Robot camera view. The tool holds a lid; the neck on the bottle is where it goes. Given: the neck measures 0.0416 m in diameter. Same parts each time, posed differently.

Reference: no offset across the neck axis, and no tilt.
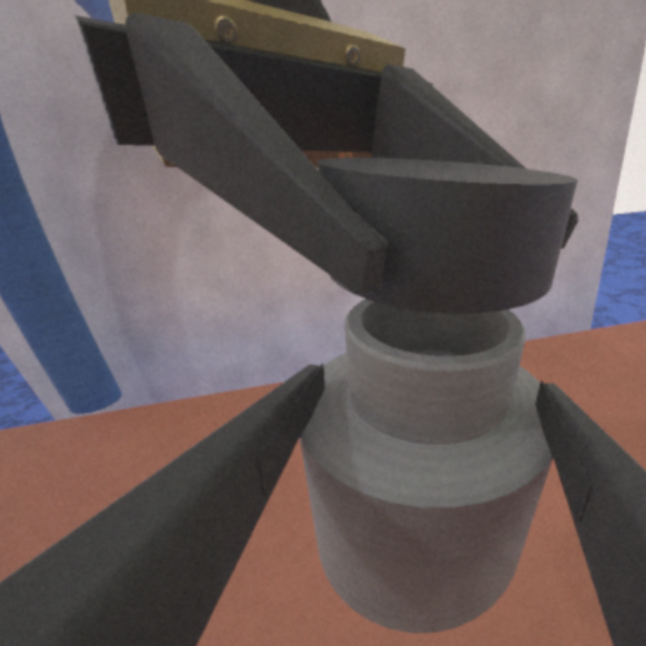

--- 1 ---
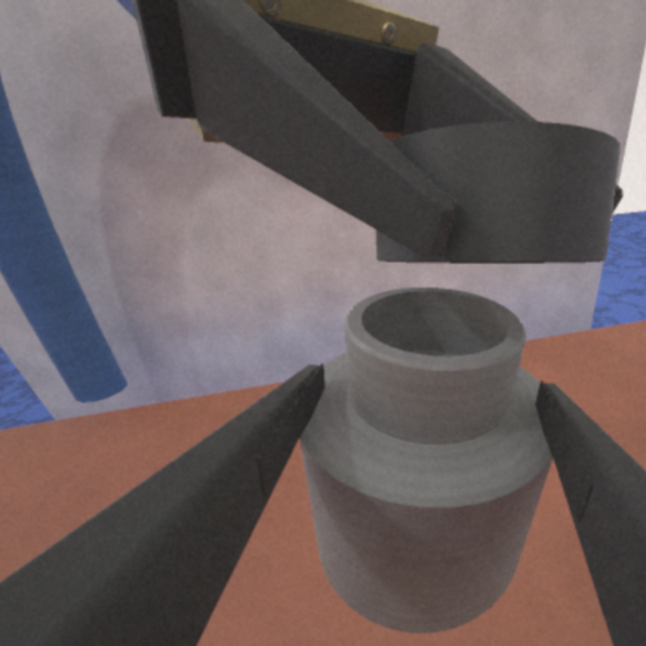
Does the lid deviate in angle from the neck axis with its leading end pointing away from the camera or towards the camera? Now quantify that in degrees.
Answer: 15 degrees towards

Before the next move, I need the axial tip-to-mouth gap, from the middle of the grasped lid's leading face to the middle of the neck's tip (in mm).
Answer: 13.8

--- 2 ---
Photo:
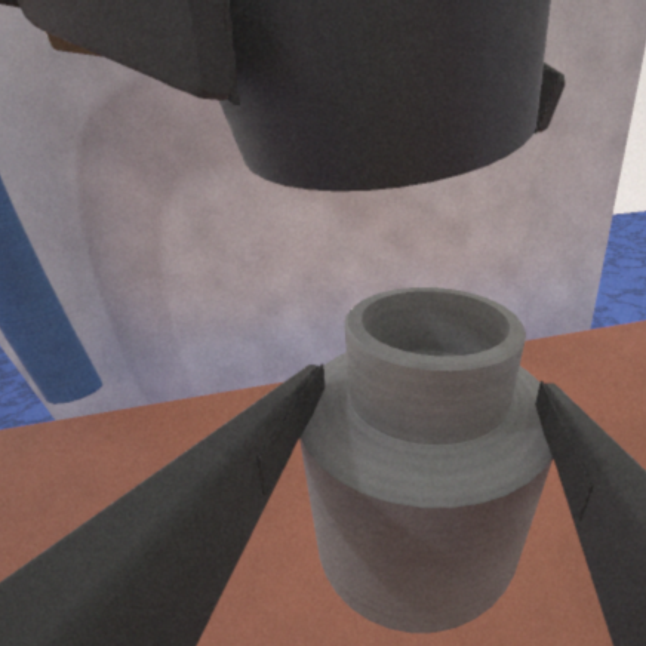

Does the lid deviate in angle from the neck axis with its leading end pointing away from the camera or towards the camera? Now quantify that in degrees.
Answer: 16 degrees away

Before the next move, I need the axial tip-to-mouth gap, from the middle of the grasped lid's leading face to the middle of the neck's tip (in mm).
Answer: 36.2

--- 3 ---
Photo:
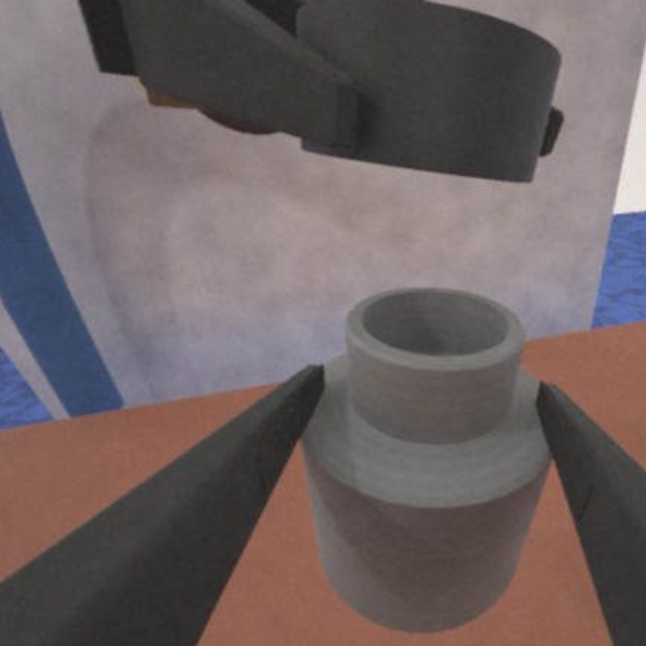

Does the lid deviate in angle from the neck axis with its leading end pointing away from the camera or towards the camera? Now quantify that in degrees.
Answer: 2 degrees towards

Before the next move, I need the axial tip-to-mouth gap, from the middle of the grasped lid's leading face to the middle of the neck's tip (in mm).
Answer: 30.5

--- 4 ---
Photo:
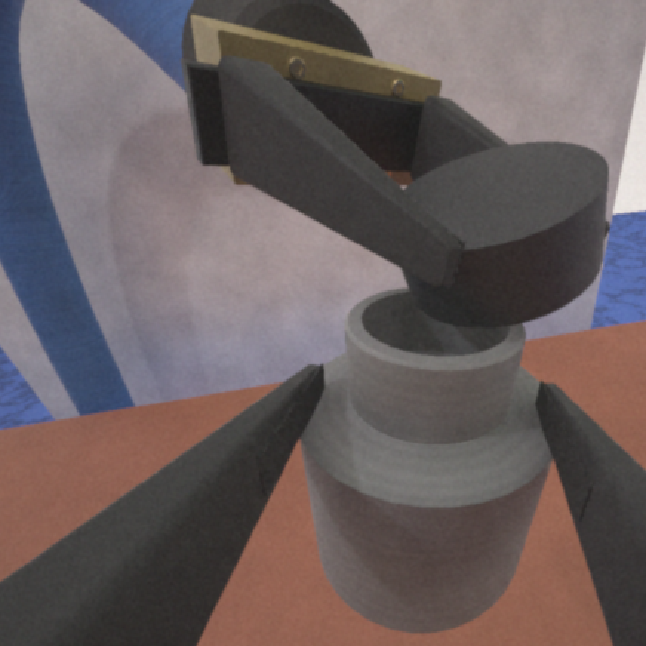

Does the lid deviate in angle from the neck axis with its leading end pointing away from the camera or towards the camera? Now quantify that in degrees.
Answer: 18 degrees away

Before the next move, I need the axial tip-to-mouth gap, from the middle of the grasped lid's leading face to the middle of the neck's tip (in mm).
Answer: 9.5

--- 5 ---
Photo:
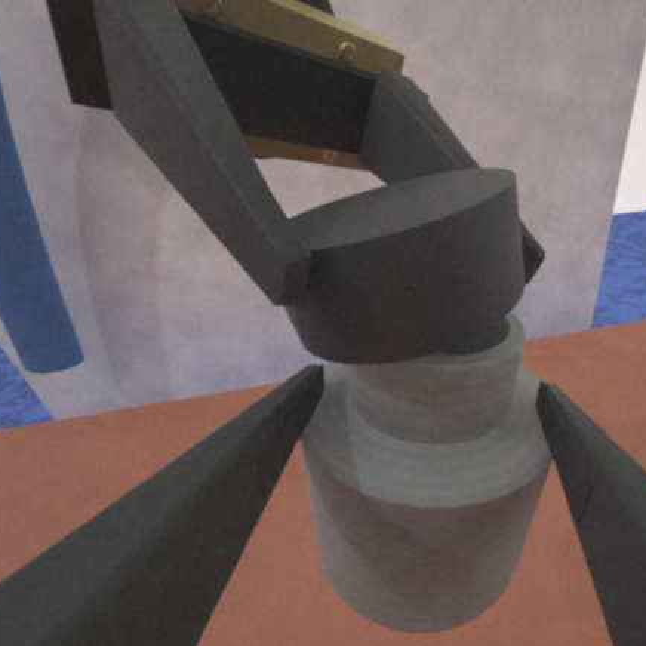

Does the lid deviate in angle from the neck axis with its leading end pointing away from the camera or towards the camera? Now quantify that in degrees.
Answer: 3 degrees away

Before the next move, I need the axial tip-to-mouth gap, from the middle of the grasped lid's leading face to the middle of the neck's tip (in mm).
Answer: 6.6
